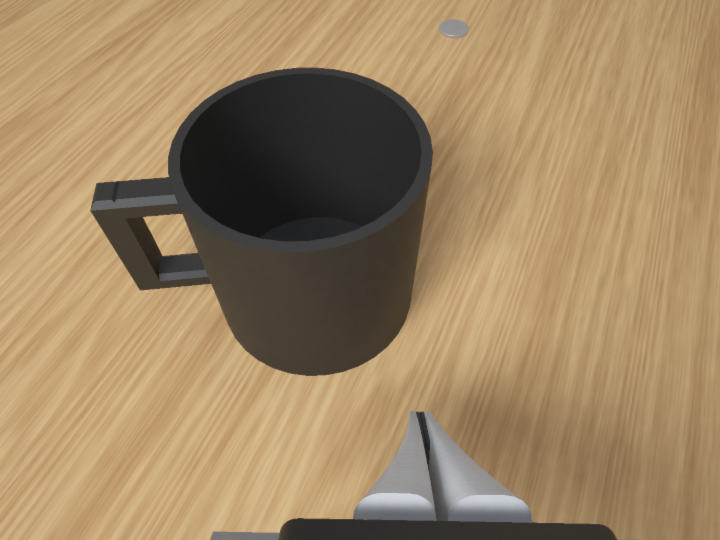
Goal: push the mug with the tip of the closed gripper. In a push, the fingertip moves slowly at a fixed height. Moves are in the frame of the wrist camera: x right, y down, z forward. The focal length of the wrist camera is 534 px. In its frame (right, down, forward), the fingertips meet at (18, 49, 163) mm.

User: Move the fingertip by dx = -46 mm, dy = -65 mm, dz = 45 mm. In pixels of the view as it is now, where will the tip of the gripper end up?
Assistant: (287, 229)

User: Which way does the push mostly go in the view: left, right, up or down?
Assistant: up

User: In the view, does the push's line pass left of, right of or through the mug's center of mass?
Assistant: Through it

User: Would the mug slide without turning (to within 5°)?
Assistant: Yes
